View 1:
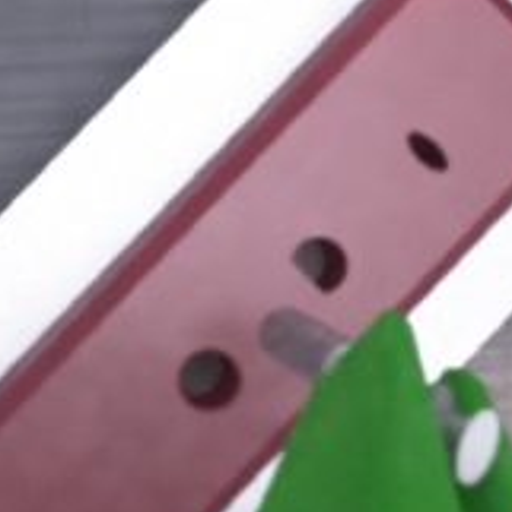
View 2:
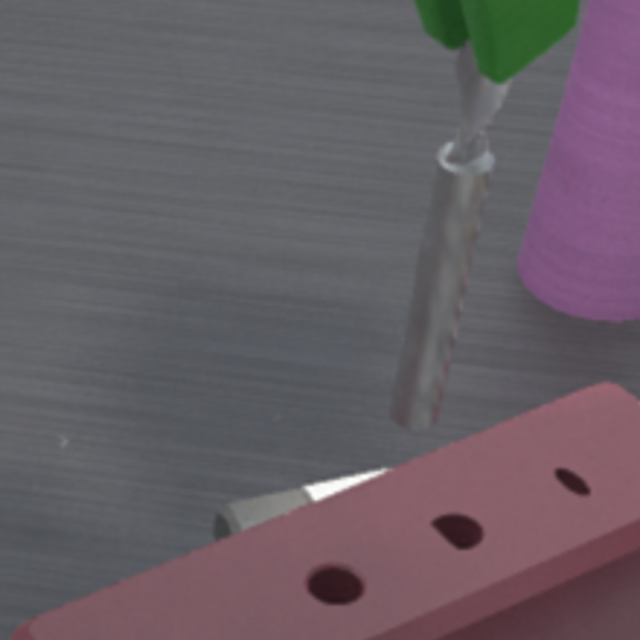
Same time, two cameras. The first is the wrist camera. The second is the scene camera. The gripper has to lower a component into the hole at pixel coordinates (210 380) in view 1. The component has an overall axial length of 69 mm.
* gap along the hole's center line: 18.6 mm
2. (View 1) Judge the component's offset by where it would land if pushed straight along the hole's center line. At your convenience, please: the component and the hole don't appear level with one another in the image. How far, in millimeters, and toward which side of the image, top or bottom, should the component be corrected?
Toward the bottom, 5.6 mm
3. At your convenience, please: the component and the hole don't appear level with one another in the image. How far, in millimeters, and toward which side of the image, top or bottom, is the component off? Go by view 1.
Toward the top, 5.6 mm
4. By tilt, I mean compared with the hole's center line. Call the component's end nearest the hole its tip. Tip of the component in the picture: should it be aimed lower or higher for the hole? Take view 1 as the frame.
lower
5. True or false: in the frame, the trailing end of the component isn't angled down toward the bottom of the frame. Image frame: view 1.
False
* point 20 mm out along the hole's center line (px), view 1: (230, 398)
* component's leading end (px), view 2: (412, 416)
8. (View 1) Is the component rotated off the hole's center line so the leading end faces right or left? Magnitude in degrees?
left, 3.2°
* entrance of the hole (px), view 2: (335, 583)
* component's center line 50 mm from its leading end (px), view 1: (409, 406)
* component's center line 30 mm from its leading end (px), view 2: (464, 164)
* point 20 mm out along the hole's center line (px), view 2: (352, 433)
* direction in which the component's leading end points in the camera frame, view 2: [-0.01, 0.66, 0.76]
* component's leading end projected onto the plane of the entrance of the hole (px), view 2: (393, 556)
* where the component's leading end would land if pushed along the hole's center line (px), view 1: (261, 322)
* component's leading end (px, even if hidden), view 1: (284, 333)
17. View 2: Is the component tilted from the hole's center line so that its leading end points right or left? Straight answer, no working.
left
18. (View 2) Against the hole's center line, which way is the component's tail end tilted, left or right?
right
